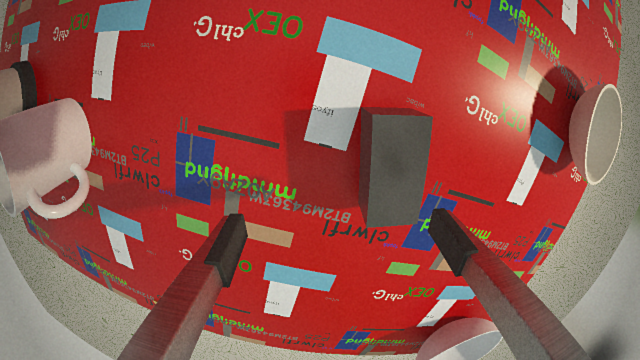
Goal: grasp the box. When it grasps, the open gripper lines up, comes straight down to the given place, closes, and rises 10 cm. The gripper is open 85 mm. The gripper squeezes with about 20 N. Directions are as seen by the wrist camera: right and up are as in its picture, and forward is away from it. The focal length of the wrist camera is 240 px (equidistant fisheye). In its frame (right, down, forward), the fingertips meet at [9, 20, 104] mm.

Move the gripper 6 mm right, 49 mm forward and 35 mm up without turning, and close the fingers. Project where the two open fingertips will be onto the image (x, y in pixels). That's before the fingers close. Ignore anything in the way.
[277, 157] and [405, 156]

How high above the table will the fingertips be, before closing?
4 mm

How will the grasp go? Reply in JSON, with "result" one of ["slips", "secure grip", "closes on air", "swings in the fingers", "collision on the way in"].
{"result": "collision on the way in"}

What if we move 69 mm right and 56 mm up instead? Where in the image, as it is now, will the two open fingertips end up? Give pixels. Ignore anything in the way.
[396, 102] and [521, 117]

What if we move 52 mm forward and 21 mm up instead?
[269, 179] and [396, 177]

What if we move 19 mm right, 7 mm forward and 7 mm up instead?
[288, 208] and [454, 202]

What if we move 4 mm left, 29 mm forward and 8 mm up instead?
[254, 202] and [402, 199]

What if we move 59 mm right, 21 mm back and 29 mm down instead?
[386, 307] and [533, 272]

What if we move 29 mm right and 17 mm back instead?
[308, 235] and [497, 221]

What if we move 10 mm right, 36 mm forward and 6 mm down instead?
[280, 224] and [418, 219]

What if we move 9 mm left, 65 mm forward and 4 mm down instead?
[261, 213] and [379, 211]
